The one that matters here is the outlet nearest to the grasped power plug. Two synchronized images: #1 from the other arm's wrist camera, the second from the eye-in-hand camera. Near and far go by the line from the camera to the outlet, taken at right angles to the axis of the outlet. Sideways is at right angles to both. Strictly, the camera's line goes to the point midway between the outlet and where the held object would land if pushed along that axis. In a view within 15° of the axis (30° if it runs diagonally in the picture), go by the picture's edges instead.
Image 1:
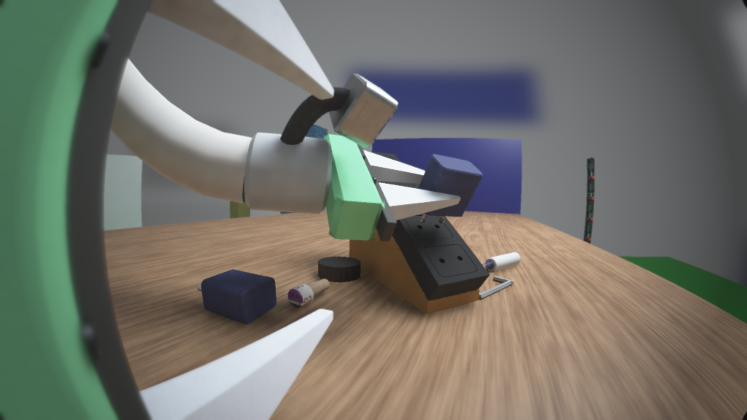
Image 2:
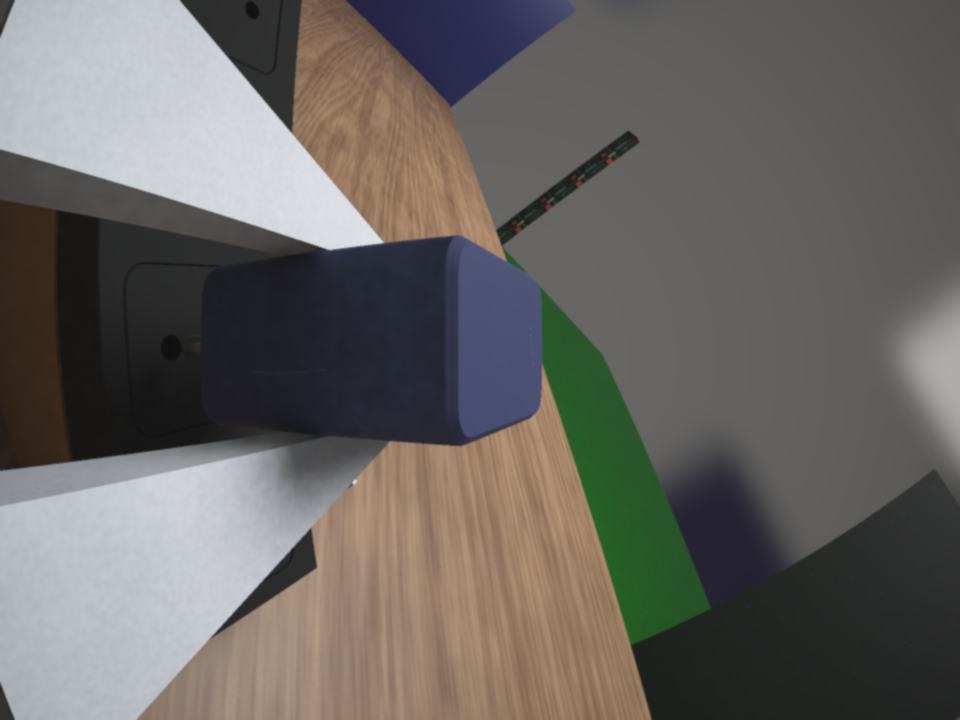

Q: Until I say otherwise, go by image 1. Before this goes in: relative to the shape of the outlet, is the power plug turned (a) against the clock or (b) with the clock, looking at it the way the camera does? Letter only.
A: b
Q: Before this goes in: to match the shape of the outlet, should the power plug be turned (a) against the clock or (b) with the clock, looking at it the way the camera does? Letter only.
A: a
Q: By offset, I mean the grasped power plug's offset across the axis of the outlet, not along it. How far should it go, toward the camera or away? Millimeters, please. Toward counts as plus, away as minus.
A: -1 mm
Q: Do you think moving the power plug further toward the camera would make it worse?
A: Yes
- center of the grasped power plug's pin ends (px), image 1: (431, 222)
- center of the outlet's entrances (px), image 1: (428, 226)
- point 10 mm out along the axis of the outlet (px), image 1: (432, 217)
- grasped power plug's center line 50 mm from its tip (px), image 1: (454, 172)
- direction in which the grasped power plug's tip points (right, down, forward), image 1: [-0.25, 0.79, 0.56]
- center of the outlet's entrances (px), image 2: (207, 344)
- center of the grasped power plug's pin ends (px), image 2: (226, 348)
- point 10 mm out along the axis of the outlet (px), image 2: (239, 343)
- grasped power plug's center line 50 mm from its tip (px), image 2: (460, 344)
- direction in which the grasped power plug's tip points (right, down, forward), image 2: [-0.94, 0.00, 0.35]
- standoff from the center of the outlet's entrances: 0.006 m
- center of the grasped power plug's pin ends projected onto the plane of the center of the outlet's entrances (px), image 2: (207, 348)
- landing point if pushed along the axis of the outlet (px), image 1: (429, 227)
